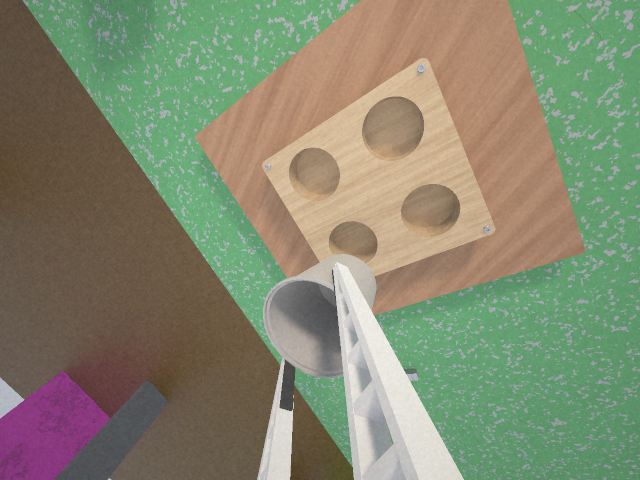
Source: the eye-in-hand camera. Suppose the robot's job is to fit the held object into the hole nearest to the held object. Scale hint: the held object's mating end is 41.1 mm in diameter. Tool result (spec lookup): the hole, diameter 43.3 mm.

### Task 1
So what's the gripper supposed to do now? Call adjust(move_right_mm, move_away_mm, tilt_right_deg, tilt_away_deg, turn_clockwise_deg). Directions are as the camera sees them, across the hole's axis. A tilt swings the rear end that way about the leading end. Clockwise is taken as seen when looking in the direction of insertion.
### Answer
adjust(-3.0, 2.0, 11, 4, 0)

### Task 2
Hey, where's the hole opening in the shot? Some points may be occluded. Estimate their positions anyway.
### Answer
(352,244)

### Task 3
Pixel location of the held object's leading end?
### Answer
(345,283)

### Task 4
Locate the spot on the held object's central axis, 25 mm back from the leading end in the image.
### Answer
(332,301)

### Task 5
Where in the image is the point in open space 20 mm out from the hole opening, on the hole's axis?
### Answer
(349,254)

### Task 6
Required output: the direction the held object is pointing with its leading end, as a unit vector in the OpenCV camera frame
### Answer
[0.40, -0.27, 0.88]

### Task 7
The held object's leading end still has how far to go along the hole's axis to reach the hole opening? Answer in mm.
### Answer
64.9 mm

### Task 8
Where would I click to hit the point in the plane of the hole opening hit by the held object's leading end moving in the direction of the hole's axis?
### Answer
(356,243)
